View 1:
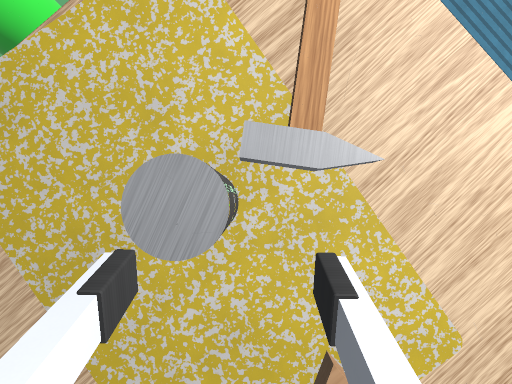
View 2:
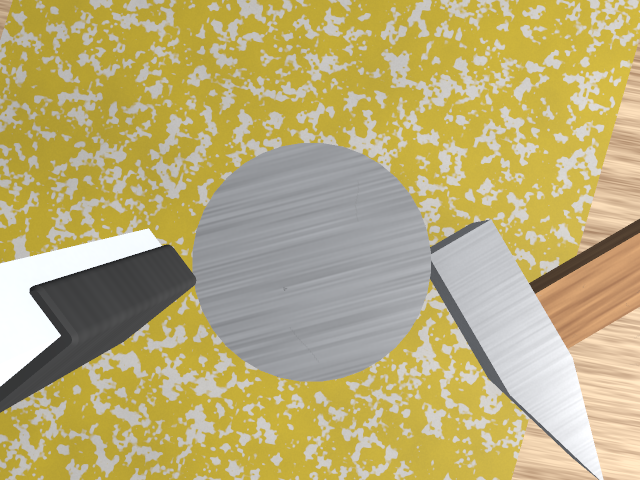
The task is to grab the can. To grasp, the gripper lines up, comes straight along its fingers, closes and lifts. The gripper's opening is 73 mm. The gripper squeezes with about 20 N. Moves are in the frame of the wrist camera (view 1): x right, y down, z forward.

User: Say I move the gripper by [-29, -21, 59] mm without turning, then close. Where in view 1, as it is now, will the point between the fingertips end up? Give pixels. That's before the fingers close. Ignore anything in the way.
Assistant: [184, 213]

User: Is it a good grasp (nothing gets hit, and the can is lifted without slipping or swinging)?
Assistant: Yes

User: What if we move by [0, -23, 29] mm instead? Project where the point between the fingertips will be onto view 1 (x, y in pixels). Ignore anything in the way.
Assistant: [230, 213]

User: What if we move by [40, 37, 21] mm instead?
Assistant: [313, 339]

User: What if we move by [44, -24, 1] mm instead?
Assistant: [332, 214]

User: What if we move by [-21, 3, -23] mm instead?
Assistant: [159, 296]

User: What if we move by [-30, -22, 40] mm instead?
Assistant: [175, 213]

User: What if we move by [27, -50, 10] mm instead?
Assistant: [288, 153]

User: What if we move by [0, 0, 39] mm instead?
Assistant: [232, 255]

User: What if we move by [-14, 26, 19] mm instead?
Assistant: [200, 319]
